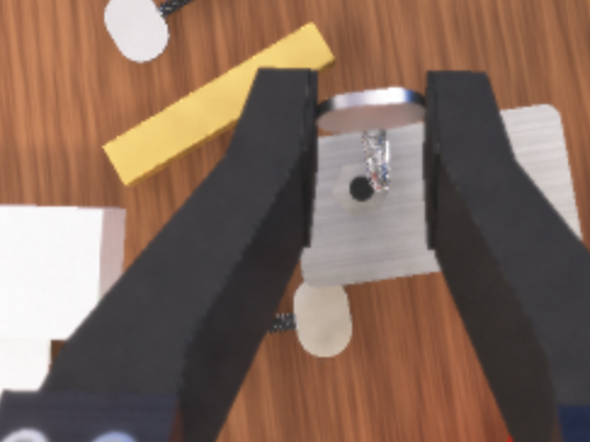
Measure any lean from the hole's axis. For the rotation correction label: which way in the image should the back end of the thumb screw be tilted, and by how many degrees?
Right, 2°
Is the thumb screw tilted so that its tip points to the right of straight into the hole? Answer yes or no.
yes
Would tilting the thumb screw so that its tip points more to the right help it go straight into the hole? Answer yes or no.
no
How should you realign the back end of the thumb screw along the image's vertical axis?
Tilt it down
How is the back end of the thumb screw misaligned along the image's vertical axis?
Tilted up
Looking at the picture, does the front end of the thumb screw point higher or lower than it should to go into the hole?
lower
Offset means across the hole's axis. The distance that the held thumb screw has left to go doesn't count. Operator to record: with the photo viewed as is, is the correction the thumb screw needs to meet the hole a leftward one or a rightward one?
Leftward
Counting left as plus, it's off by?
-3.3 mm
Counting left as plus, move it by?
3.3 mm
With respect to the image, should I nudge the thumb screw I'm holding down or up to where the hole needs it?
down
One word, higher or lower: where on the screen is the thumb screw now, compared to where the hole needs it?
higher
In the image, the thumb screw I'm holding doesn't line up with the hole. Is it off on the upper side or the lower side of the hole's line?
upper
